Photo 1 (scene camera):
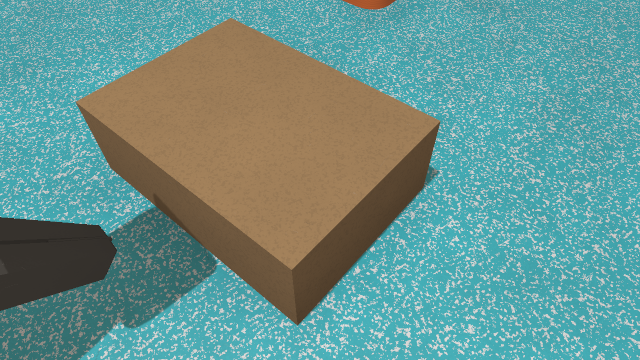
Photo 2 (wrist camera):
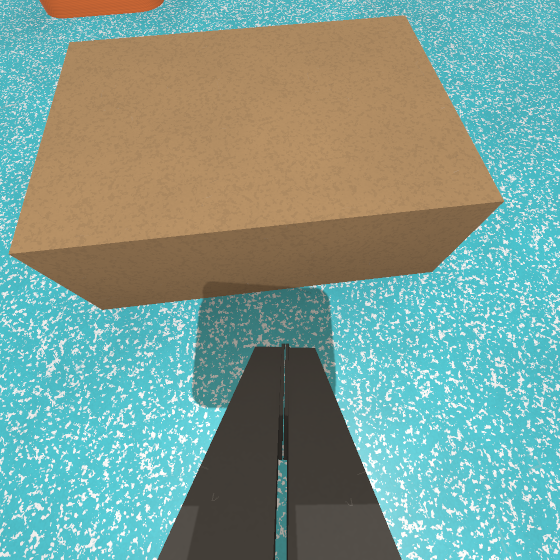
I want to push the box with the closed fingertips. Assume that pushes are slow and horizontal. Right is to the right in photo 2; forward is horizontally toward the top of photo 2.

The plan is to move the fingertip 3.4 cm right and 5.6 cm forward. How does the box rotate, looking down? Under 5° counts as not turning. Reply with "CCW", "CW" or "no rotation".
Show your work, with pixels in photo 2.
The push goes from [284, 363] to [376, 204].
In photo 2, it goes mostly up.
The center of mass is at [256, 160]. Projected to the push's height, it's at [254, 145].
The push's line passes right of the center of mass.
Pushing up, right of the center of mass, turns it counterclockwise.
Answer: CCW
